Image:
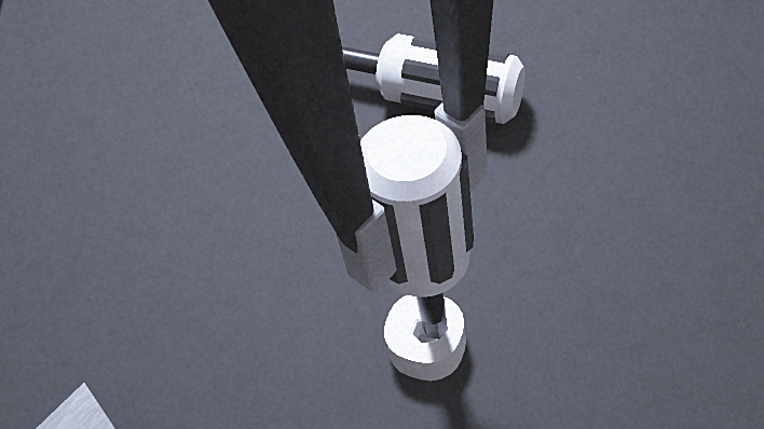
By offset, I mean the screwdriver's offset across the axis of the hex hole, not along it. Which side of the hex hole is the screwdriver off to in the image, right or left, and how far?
Right, 2.6 mm

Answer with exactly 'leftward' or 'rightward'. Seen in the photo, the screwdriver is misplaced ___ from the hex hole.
rightward

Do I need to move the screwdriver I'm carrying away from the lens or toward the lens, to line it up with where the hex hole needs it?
I need to move it away from the lens.

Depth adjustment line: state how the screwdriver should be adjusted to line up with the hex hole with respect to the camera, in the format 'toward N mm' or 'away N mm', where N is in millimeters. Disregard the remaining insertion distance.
away 1.2 mm

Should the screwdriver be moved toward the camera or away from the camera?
away from the camera

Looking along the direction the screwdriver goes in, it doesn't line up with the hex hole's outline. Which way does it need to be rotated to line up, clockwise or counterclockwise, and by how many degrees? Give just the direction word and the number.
counterclockwise 21

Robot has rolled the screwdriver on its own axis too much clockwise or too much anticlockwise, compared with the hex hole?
clockwise
